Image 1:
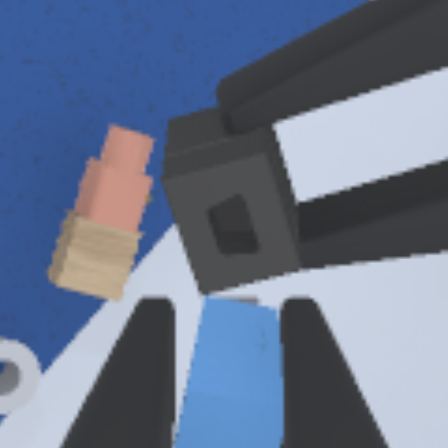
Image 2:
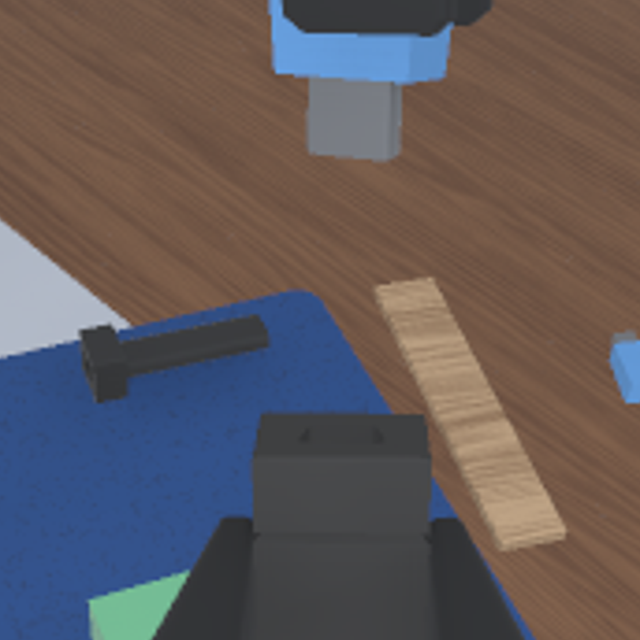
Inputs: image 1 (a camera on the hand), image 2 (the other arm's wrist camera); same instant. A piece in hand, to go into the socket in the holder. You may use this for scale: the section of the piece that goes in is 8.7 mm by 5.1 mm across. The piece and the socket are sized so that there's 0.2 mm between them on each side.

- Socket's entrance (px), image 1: [232, 227]
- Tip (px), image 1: [231, 324]
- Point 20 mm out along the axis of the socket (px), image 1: [231, 299]
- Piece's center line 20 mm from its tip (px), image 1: [225, 417]
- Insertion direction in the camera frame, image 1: [0.02, -0.48, 0.88]
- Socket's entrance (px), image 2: [342, 434]
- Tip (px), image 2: [357, 154]
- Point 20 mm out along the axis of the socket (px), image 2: [343, 242]
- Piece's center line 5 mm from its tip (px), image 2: [359, 100]
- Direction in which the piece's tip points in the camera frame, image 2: [-0.03, 0.92, 0.40]
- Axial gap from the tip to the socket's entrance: 28.6 mm
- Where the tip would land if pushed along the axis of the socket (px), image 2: [354, 435]
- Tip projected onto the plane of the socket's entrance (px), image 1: [233, 218]
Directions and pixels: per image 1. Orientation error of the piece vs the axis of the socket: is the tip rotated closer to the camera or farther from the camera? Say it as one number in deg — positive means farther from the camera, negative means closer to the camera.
+1
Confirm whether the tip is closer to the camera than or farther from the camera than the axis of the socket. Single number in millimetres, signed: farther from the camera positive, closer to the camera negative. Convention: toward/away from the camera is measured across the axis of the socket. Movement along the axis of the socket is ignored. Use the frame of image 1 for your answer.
-1.3
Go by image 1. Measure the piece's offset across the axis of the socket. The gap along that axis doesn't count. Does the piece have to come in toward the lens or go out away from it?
out
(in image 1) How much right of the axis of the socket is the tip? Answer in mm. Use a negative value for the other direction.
+0.1
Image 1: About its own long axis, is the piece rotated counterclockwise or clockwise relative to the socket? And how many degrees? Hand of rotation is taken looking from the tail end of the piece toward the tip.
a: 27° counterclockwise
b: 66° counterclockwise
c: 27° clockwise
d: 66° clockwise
c
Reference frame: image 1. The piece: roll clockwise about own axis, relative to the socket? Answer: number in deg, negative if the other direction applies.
+27
